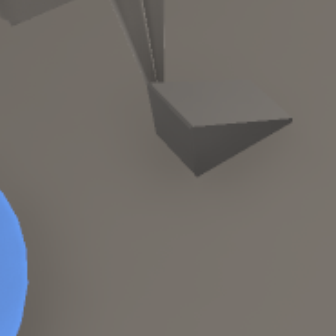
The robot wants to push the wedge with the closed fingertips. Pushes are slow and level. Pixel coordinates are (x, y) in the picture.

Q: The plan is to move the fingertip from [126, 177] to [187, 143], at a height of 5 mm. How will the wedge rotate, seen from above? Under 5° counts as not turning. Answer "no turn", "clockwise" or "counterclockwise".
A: no turn
